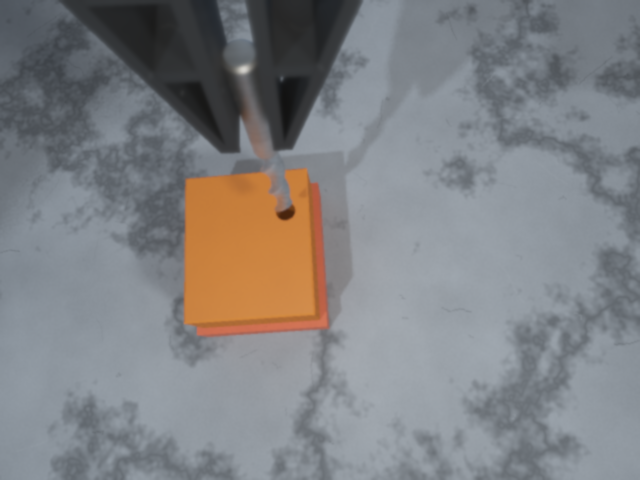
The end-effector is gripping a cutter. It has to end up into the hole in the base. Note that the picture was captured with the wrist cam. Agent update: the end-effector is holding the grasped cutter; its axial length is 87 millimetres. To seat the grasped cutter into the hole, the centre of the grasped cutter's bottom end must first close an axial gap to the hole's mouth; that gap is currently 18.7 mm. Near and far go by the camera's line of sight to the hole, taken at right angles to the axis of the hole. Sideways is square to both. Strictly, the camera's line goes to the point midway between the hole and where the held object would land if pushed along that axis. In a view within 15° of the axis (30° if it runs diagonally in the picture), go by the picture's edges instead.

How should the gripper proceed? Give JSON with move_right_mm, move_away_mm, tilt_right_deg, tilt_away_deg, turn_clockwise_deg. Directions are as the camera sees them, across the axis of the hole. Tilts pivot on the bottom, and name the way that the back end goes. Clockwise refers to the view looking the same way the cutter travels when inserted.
{"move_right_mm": -0.1, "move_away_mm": 4.6, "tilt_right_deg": -3, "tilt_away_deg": 2, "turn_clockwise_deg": 0}
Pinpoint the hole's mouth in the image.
[285, 211]
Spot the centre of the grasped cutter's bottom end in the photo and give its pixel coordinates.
[283, 205]
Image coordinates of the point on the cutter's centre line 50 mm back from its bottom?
[265, 144]
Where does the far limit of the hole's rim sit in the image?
[281, 202]
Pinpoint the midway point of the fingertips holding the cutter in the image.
[256, 121]
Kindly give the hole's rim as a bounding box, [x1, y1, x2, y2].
[275, 201, 295, 220]
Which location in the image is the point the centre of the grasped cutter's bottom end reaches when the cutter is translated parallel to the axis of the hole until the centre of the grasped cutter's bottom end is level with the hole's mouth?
[290, 220]
